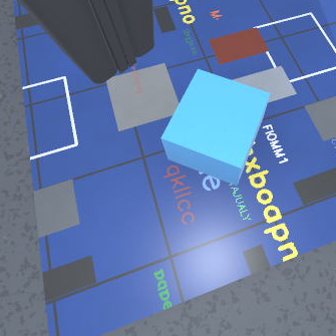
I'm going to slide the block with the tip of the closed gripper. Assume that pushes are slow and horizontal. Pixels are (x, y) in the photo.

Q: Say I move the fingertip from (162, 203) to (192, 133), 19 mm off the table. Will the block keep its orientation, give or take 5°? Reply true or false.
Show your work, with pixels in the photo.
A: In the photo, it goes mostly up.
The center of mass is at (217, 127).
The push's line passes left of the center of mass.
Pushing up, left of the center of mass, turns it clockwise.
Answer: false
